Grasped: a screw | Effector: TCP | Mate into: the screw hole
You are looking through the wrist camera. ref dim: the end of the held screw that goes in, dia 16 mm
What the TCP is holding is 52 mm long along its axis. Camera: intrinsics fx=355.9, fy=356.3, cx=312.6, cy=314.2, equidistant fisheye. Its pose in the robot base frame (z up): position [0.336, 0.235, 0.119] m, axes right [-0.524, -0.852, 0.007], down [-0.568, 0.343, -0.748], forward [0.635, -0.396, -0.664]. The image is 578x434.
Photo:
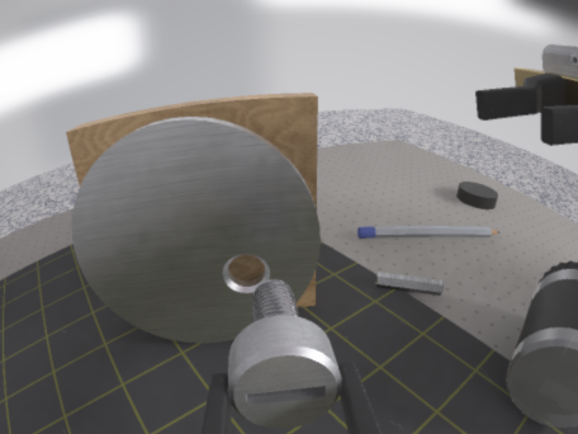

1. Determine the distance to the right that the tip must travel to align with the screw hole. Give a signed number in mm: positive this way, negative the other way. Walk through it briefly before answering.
Tip at (273, 297), screw hole at (246, 274)
Gap along the axis ≈ 25.2 mm
Pushed straight in, it lands at (271, 261)
Its miss has a component of 24.7 px to the right
Scale that way ≈ 2.28 px/mm
Offset = 24.7 / 2.28 = 10.8 mm
Final answer: -10.8
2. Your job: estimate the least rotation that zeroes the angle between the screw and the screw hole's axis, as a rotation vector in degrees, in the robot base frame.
[-4, -8, -2]
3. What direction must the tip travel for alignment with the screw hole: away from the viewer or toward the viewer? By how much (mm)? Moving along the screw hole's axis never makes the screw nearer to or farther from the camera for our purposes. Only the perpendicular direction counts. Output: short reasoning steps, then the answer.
Tip at (273, 297), screw hole at (246, 274)
Gap along the axis ≈ 25.2 mm
Pushed straight in, it lands at (271, 261)
Its miss has a component of 12.9 px toward the viewer
Scale that way ≈ 1.9 px/mm
Offset = 12.9 / 1.9 = 6.8 mm
Final answer: 6.8 mm away
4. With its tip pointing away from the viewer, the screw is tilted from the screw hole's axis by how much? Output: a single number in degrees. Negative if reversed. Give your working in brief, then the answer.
If it were straight, the screw would be seen about 39° from end-on
It's seen about 30° from end-on
Its tail end leans 39 - 30 = 9° toward the viewer, so its tip points away from the viewer
Final answer: 9
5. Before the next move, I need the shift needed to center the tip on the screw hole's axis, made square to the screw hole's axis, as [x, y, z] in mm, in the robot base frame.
[4.7, 10.4, -5.8]
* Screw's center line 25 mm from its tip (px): (277, 336)
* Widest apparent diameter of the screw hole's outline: 38 px
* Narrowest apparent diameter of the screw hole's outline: 32 px
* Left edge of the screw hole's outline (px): (227, 274)
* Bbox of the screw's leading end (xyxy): [253, 280, 292, 313]
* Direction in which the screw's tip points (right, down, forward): [-0.16, -0.54, 0.83]
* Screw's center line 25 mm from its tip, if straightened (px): (276, 345)
